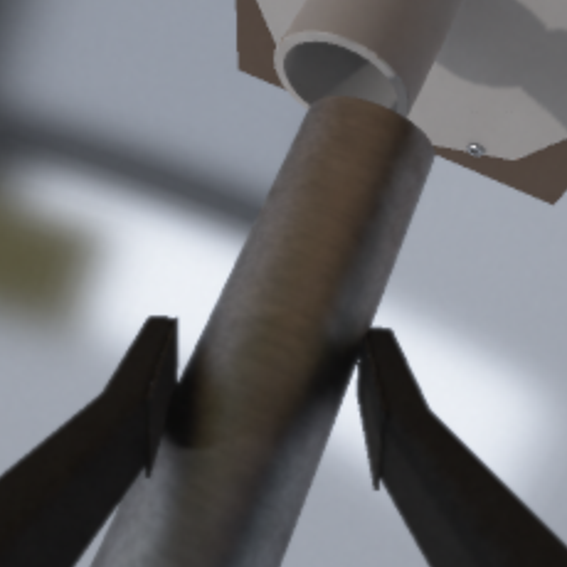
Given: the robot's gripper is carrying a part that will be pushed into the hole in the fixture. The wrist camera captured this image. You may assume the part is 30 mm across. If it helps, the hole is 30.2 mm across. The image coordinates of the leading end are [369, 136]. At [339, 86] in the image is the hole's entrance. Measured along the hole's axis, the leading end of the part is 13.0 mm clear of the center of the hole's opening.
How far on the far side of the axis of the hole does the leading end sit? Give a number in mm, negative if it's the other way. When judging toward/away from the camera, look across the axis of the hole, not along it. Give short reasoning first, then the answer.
Leading end at [369, 136], hole at [339, 86]
Gap along the axis ≈ 13.0 mm
Pushed straight in, it lands at [391, 93]
Its miss has a component of 17.5 px closer to the camera
Scale that way ≈ 2.41 px/mm
Offset = 17.5 / 2.41 = 7.3 mm
Answer: -7.3
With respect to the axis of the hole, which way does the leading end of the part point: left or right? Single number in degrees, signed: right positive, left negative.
-3
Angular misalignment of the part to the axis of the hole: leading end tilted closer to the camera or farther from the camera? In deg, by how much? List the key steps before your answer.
Leading end at [369, 136]
50 mm back along its center line: [280, 346]
If it were straight, that would be at [268, 336]
The difference has a component of 3.9 px farther from the camera
At about 1.24 px/mm, that's 3.9 / 1.24 = 3.1 mm
Its tail end leans asin(3.1 / 50) = 4° that way, so its leading end points closer to the camera
Answer: 4 degrees closer
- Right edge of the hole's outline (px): [395, 115]
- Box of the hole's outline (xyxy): [283, 41, 398, 127]
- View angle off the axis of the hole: 56 degrees
